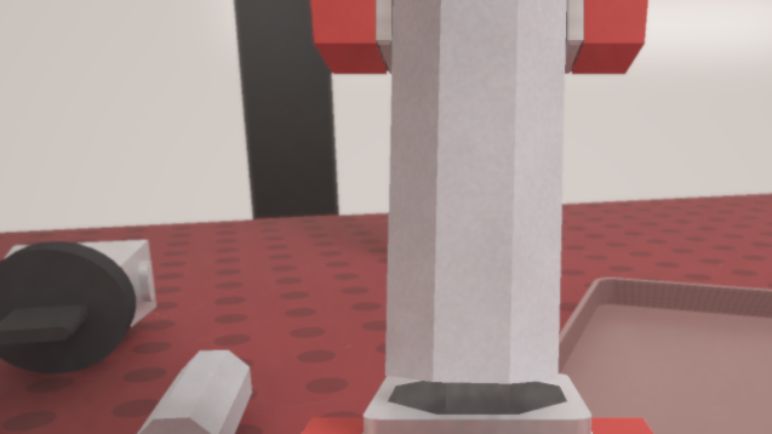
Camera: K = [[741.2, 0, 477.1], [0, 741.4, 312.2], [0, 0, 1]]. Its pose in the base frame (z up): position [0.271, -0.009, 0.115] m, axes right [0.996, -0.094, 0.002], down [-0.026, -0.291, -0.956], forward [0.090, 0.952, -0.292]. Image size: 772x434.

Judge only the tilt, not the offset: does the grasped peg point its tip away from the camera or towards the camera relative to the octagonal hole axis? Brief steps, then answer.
If it were straight, the grasped peg would be seen about 79° from end-on
It's seen about 85° from end-on
Its rear end leans 85 - 79 = 6° away from the camera, so its tip points towards the camera
So: towards
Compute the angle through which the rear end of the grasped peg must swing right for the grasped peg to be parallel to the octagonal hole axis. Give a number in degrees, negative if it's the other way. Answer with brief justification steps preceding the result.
Tip at [471, 374]
50 mm back along its center line: [479, 25]
If it were straight, that would be at [471, 12]
The difference has a component of 7.9 px right
At about 7.16 px/mm, that's 7.9 / 7.16 = 1.1 mm
Its rear end leans asin(1.1 / 50) = 1° that way, so its tip points left
So: -1
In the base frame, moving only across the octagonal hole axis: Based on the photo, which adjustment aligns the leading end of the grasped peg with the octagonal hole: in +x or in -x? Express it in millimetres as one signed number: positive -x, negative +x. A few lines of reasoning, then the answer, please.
Move right ≈ 0.8 mm, along [1.00, -0.09, 0.00]
Move away from the camera ≈ -1.8 mm, along [0.09, 0.98, -0.18]
x: 0.8 × 1.0 + -1.8 × 0.09 = 0.6 mm
So: -0.6
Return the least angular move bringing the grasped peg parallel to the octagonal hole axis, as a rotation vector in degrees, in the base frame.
[6, -2, 0]
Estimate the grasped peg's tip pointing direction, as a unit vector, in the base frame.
[-0.05, -0.28, -0.96]
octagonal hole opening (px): [477, 393]
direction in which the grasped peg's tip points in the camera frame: [-0.02, 1.00, 0.01]
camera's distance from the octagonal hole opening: 10.6 cm
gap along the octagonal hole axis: 2.4 mm
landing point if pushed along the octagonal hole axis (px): [471, 390]
